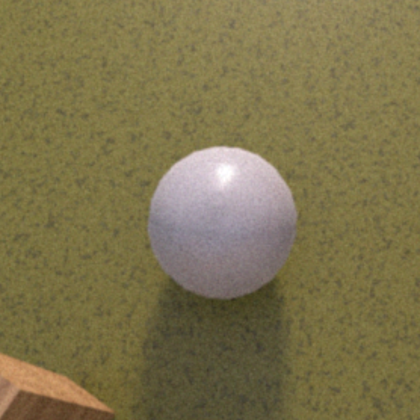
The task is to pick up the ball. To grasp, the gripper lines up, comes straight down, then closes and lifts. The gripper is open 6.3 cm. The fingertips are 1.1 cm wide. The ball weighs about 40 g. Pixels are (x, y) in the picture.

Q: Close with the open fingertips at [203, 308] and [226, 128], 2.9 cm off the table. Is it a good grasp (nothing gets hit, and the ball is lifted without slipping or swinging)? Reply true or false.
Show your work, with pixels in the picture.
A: Way in: clear.
The fingers overlap it by 2.1 cm from their tips.
Width at the pads: 4.9 cm
Once gripped, the pads press on it about 10° from head-on.
Weight: about 40 g
Center of mass: [222, 221], 0.2 cm horizontally from the middle of where it's gripped
The pads can hold that.
Answer: true
